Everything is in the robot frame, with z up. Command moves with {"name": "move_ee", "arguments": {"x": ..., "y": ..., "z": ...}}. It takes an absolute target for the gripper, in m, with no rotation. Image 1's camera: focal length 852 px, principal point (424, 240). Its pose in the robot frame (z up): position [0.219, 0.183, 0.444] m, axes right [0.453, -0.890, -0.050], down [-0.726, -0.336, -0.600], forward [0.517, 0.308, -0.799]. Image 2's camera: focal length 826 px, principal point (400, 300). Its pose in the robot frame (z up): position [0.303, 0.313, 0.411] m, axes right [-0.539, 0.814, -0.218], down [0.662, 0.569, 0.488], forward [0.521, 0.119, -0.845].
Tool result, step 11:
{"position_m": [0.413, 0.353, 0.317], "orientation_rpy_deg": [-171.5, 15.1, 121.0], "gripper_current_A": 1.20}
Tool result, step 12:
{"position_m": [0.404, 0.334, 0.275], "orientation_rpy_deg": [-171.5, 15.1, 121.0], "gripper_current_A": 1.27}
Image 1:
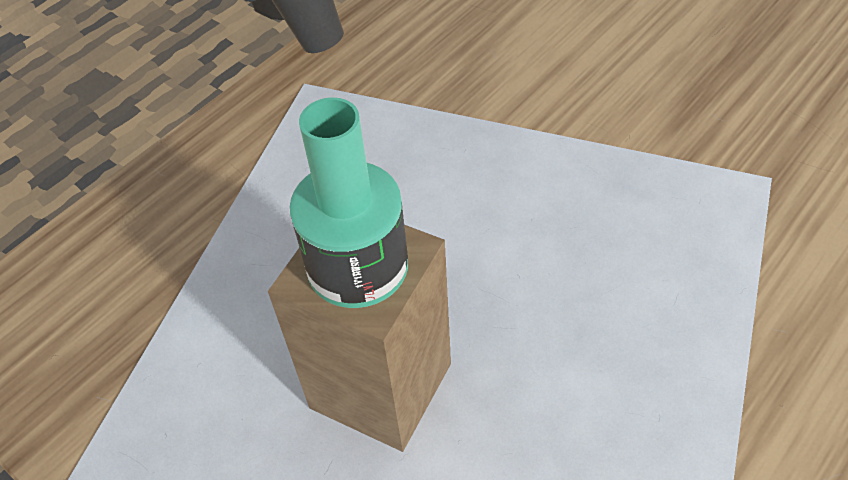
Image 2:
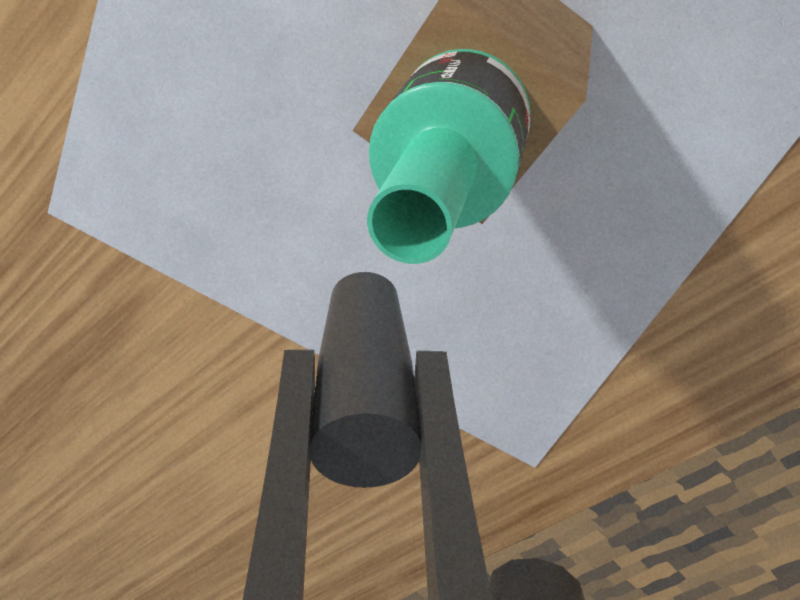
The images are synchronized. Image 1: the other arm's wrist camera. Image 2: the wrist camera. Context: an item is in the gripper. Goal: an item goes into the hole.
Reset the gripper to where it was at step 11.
{"name": "move_ee", "arguments": {"x": 0.413, "y": 0.353, "z": 0.317}}
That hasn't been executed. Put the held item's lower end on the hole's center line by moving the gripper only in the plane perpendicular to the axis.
{"name": "move_ee", "arguments": {"x": 0.400, "y": 0.335, "z": 0.275}}
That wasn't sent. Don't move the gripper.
{"name": "move_ee", "arguments": {"x": 0.404, "y": 0.334, "z": 0.275}}
